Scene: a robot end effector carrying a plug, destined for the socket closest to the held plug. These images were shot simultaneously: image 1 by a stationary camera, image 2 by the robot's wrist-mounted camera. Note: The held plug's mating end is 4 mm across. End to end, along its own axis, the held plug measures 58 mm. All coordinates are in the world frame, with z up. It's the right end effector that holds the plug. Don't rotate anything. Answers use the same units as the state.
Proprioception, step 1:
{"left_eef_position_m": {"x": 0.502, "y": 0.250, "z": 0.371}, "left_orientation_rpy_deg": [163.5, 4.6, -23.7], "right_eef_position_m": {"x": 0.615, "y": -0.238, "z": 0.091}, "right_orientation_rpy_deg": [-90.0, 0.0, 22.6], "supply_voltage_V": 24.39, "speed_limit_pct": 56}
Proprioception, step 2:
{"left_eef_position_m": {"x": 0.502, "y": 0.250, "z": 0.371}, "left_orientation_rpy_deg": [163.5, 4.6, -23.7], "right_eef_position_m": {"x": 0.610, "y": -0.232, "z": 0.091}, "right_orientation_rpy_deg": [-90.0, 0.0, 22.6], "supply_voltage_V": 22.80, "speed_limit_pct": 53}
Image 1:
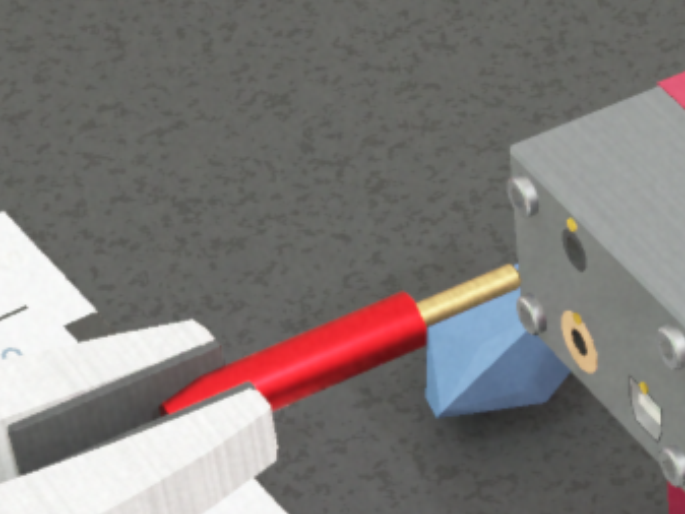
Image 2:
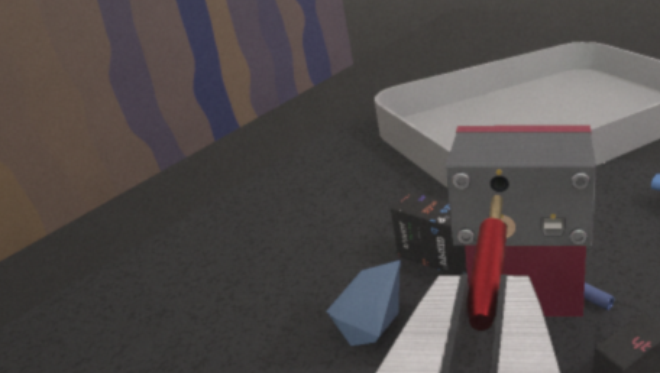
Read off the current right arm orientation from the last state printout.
[-90.0, 0.0, 22.6]
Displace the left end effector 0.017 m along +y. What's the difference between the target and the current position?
{"x": 0.000, "y": 0.017, "z": 0.000}
